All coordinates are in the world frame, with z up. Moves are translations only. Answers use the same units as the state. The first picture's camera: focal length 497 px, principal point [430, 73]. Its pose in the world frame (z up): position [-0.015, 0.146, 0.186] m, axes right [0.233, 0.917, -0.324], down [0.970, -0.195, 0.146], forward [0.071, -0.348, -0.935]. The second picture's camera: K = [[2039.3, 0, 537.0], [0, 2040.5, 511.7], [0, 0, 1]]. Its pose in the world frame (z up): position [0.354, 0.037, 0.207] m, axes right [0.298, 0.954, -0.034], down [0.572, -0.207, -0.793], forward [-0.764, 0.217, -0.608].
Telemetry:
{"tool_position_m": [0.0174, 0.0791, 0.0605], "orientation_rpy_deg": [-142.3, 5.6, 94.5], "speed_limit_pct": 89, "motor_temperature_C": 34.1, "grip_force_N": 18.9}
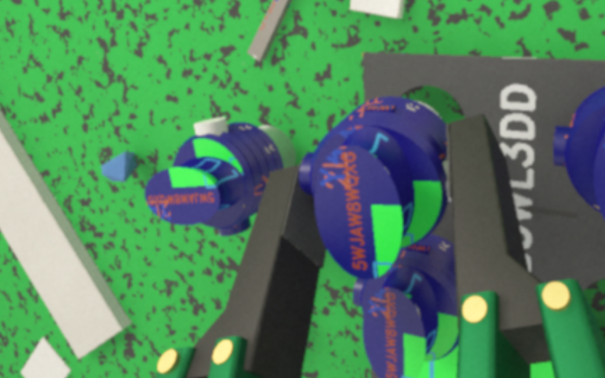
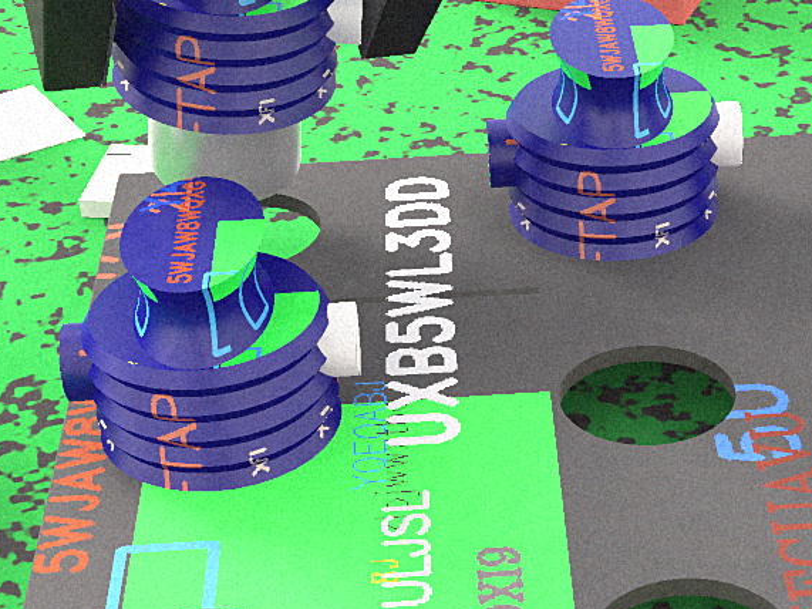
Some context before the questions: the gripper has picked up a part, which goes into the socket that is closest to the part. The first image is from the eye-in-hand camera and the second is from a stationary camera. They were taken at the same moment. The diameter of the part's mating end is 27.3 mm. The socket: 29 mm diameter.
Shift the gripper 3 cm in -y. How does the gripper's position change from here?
[0.0000, -0.0300, 0.0000]
